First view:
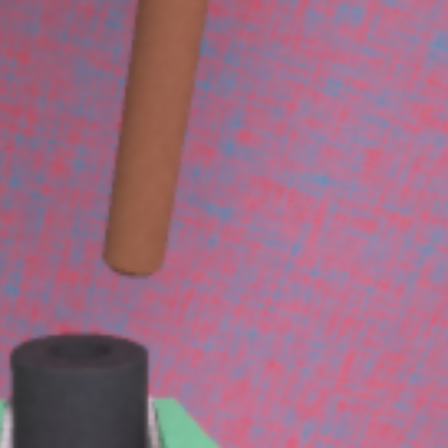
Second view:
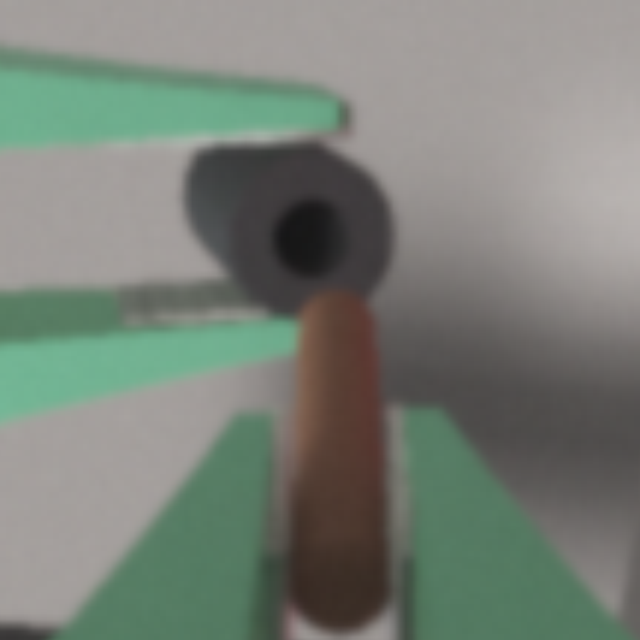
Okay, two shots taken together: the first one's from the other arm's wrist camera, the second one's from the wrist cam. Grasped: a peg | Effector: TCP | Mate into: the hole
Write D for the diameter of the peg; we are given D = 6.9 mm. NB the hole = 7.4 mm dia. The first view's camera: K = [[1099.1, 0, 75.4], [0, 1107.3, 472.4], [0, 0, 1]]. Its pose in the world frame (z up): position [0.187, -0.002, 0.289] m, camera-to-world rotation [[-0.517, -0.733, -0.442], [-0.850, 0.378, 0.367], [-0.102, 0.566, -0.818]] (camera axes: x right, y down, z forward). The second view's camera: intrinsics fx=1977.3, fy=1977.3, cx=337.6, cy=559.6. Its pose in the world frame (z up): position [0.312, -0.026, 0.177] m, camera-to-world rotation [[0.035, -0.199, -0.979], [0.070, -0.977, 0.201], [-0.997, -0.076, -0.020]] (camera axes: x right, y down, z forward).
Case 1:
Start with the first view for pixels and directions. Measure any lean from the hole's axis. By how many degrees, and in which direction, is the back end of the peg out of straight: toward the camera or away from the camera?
12°, toward the camera
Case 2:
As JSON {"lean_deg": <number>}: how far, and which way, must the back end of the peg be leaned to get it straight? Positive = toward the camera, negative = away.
{"lean_deg": -12}
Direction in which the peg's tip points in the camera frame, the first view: [-0.12, 0.82, 0.56]
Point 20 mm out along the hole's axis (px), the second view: (361, 280)
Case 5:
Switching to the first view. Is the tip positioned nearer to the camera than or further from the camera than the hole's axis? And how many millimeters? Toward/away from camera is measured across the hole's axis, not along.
Further, 0.3 mm
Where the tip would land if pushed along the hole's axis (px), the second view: (315, 302)
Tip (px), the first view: (131, 268)
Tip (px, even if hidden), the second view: (337, 323)
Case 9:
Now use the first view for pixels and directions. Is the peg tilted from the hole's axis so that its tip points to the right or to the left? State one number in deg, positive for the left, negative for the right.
7
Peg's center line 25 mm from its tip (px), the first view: (168, 33)
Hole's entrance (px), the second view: (311, 239)
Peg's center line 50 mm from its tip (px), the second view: (339, 582)
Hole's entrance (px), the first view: (79, 350)
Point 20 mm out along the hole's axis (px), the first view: (78, 170)
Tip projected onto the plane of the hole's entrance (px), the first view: (130, 349)
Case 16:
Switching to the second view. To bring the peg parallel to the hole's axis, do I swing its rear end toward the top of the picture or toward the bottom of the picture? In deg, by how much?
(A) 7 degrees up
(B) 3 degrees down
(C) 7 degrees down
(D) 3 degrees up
A
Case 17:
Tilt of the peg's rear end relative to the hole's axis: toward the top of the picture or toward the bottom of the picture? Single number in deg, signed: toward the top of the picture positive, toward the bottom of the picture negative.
-7
